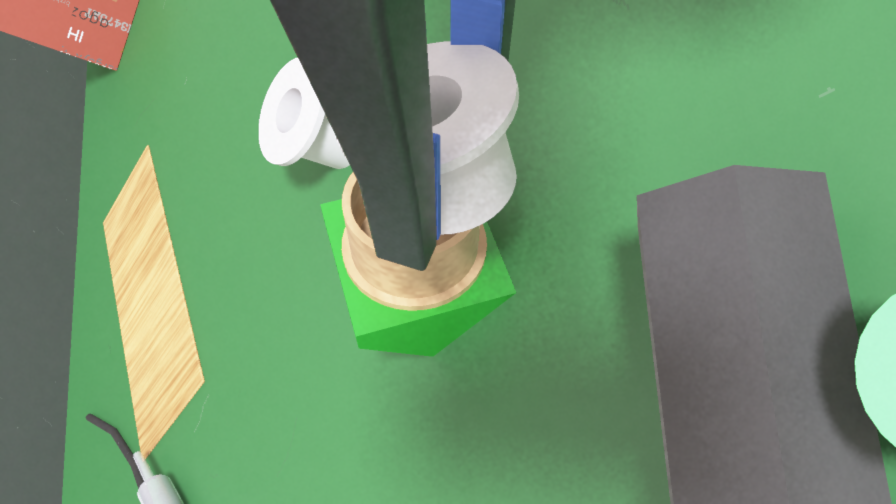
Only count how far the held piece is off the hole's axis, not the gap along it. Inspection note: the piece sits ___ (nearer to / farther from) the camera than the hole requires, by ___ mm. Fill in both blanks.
Nearer to, 8 mm
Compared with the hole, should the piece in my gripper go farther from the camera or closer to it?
It should go farther from the camera.
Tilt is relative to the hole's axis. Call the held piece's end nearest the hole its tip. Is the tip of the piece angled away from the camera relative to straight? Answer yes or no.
no
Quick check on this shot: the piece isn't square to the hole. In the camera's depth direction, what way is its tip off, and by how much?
Toward the camera, 6.3°
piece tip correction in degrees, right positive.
-15.6
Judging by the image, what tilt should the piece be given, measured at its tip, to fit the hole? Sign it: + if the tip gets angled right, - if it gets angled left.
-15.6°
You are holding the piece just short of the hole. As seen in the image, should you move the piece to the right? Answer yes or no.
No
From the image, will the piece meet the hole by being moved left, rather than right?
Yes
